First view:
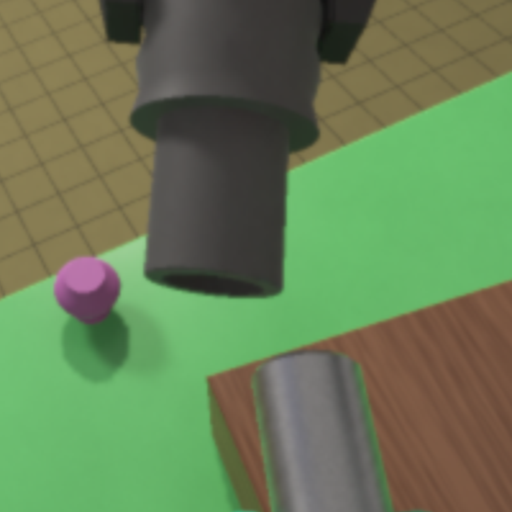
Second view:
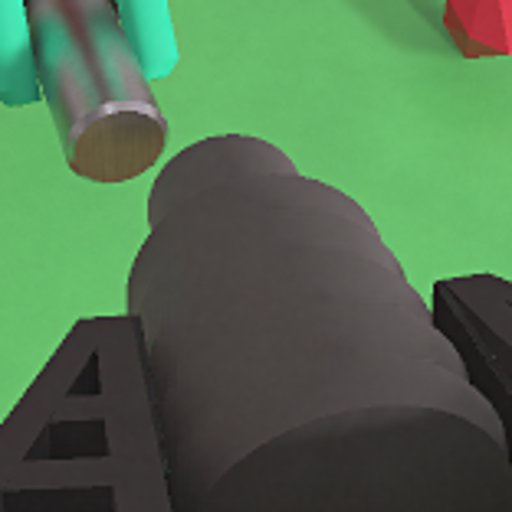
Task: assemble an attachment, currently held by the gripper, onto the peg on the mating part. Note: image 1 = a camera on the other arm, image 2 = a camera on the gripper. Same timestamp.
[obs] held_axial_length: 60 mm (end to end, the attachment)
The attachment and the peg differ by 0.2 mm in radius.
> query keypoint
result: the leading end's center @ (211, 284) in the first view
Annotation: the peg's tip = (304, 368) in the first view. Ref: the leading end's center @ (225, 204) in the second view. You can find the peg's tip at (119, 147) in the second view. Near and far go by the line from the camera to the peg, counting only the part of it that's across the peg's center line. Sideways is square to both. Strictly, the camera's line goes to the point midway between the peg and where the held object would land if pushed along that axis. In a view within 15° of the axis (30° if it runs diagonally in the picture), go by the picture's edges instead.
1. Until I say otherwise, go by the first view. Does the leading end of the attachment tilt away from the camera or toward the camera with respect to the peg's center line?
away
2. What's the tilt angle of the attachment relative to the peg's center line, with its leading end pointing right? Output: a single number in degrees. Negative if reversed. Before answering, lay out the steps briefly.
Leading end at (211, 284)
30 mm back along its center line: (226, 69)
If it were straight, that would be at (186, 98)
The difference has a component of 44.6 px right
At about 6.96 px/mm, that's 44.6 / 6.96 = 6.4 mm
Its rear end leans asin(6.4 / 30) = 12° that way, so its leading end points left
So: -12
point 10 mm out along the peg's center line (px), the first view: (289, 290)
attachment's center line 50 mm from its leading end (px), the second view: (323, 460)
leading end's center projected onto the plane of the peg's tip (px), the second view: (195, 143)
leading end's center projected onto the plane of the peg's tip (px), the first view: (224, 375)
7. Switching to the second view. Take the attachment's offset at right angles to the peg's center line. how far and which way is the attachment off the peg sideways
8.5 mm right
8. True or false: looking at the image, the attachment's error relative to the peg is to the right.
True
